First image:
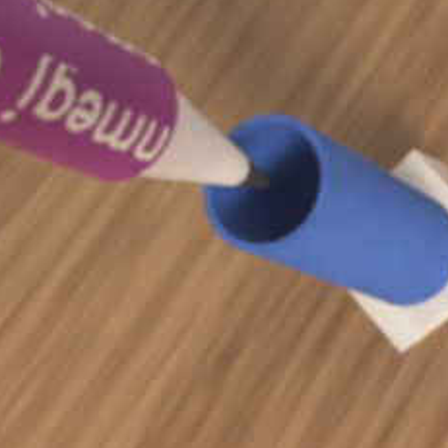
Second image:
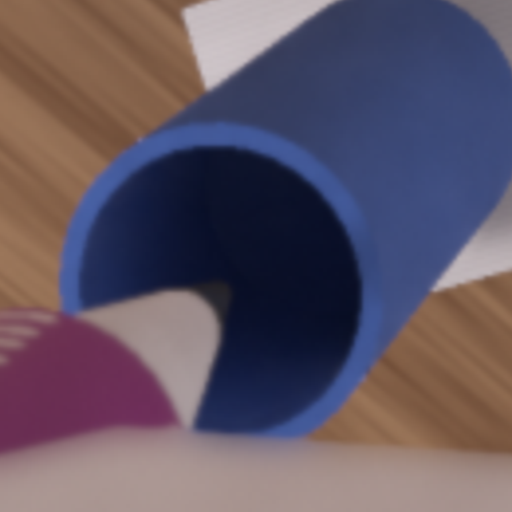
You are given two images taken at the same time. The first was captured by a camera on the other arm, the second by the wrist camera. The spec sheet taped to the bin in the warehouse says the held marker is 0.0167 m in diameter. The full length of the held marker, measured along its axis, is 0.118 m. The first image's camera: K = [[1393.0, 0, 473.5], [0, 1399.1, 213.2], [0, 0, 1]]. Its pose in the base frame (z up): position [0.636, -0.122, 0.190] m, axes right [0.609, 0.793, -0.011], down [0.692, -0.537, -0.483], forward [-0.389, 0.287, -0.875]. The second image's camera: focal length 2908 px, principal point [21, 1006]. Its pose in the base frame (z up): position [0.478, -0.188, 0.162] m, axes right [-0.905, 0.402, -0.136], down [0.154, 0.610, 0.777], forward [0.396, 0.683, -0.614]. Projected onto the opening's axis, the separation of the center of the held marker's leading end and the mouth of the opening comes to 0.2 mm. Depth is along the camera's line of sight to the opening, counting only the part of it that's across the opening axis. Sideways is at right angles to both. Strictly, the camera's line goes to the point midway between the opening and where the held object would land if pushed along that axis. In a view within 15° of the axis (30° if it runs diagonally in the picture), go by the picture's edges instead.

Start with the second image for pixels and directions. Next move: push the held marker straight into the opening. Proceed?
Yes. It's lined up and straight, so guide it straight in.

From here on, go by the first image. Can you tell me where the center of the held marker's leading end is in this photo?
[264, 182]

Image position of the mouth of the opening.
[265, 182]

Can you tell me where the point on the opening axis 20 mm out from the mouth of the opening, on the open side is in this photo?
[195, 150]

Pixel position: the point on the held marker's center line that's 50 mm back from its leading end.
[59, 88]

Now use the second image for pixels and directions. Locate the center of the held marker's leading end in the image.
[218, 294]

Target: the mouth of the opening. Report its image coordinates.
[218, 294]

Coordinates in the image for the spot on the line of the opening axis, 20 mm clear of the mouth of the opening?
[133, 377]

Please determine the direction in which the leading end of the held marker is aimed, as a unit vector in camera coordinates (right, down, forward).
[0.31, -0.44, 0.84]

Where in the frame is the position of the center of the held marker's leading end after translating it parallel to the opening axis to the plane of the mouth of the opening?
[218, 294]

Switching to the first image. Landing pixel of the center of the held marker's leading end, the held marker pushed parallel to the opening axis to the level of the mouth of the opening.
[265, 182]

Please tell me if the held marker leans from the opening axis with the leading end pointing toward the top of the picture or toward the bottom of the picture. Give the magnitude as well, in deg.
0°
